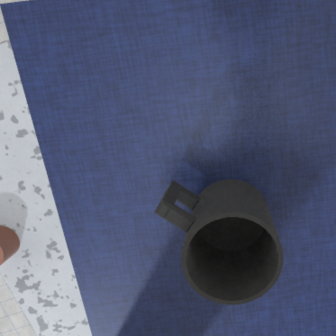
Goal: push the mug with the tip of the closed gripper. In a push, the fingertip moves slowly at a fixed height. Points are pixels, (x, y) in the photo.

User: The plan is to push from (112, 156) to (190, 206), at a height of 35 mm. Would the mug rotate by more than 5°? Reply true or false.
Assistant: false

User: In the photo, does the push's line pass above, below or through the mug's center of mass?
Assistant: Through it

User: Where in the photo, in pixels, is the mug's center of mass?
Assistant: (225, 229)

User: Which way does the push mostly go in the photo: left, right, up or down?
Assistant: right
